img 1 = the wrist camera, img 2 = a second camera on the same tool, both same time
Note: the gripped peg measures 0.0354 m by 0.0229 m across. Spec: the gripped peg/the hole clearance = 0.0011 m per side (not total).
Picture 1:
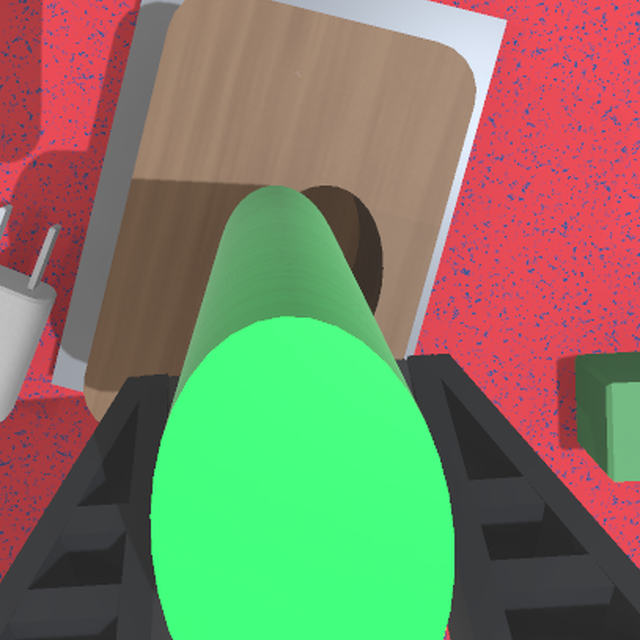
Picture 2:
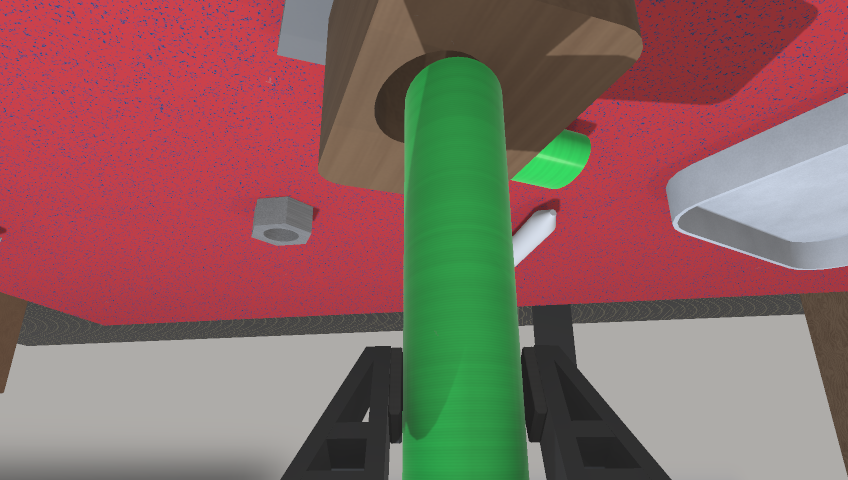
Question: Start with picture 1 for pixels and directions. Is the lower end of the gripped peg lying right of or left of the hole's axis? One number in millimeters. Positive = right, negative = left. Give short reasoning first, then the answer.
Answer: Leading end at (279, 282), hole at (311, 286)
Gap along the axis ≈ 0.1 mm
Pushed straight in, it lands at (279, 281)
Its miss has a component of 31.1 px left
Scale that way ≈ 5.53 px/mm
Offset = 31.1 / 5.53 = 5.6 mm
=> -5.6
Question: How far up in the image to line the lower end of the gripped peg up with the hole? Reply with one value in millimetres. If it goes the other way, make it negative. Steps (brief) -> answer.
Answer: Leading end at (279, 282), hole at (311, 286)
Gap along the axis ≈ 0.1 mm
Pushed straight in, it lands at (279, 281)
Its miss has a component of 4.2 px up in the image
Scale that way ≈ 5.43 px/mm
Offset = 4.2 / 5.43 = 0.8 mm
=> -0.8
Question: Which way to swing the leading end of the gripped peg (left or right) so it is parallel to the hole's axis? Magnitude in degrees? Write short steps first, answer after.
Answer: Leading end at (279, 282)
50 mm back along its center line: (286, 361)
If it were straight, that would be at (286, 361)
The difference has a component of 0.0 px right
At about 7.85 px/mm, that's 0.0 / 7.85 = 0.0 mm
Its back end leans asin(0.0 / 50) = 0° that way
=> 0°
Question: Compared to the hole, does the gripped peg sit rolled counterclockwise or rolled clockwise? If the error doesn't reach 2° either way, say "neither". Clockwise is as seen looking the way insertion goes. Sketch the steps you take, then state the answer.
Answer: Across its leading end, its midline runs from (217, 287) to (342, 277)
Matched to the hole, that would run from (219, 266) to (340, 297)
So it's rolled about 19° counterclockwise
=> counterclockwise
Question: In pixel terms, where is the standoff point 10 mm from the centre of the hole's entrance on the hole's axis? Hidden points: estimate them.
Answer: (313, 298)
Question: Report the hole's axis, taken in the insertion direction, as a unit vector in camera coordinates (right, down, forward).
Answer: [0.04, -0.10, 0.99]
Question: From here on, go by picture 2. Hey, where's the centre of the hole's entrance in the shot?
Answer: (429, 103)
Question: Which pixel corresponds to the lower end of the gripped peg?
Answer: (453, 107)
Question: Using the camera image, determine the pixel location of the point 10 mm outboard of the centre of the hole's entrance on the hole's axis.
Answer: (430, 140)
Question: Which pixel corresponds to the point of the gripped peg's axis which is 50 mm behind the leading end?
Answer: (459, 313)
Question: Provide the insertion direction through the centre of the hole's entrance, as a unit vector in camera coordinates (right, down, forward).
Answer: [-0.01, -0.93, 0.37]
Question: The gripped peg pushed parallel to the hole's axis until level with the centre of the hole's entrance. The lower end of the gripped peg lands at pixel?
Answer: (453, 106)
